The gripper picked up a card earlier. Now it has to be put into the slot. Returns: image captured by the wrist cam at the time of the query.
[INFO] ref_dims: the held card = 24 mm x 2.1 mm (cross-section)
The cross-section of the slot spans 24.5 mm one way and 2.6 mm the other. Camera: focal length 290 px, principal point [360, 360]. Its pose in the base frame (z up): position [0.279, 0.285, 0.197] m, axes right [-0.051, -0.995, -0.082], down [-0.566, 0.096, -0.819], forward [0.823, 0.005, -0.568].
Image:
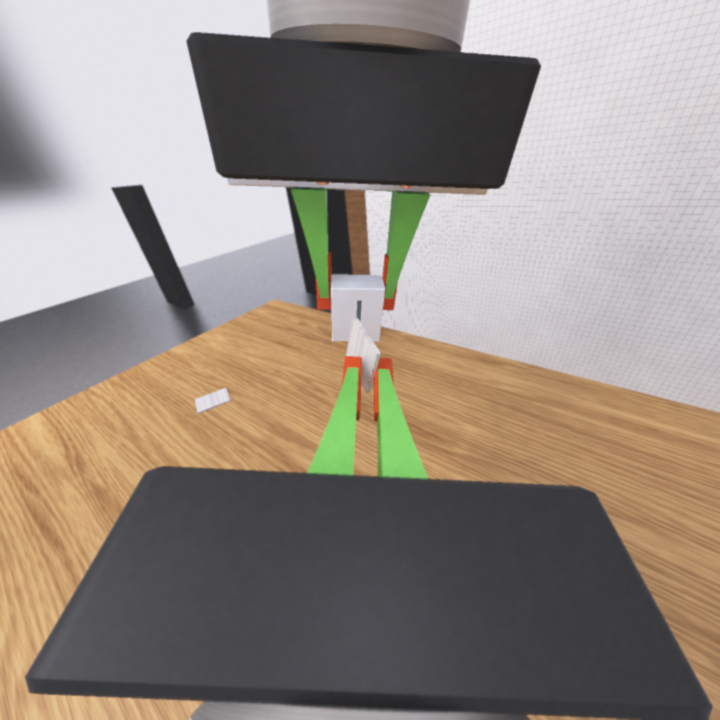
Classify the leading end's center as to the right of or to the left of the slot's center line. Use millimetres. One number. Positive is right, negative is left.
-5.0
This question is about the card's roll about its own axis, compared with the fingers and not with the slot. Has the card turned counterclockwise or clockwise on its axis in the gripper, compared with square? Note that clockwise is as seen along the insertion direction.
clockwise
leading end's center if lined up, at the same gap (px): [360, 336]
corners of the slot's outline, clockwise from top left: [357, 300], [361, 300], [359, 335], [355, 335]
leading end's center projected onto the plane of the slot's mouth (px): [350, 318]
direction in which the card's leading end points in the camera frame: [-0.34, -0.61, 0.72]
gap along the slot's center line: 18.0 mm
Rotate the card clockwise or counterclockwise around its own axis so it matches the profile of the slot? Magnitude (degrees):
9° counterclockwise
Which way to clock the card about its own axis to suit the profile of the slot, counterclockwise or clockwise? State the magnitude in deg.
9° counterclockwise
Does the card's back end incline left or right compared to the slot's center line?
right
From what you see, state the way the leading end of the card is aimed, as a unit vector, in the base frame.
[0.95, 0.28, 0.12]
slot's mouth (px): [358, 318]
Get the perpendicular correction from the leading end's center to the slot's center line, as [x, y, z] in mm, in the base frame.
[0.1, -5.0, -0.7]
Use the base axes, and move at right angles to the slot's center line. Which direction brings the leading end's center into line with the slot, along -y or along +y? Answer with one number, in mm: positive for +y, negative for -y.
-5.0
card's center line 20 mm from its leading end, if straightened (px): [352, 360]
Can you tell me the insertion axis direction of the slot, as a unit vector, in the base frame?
[0.99, 0.00, 0.10]
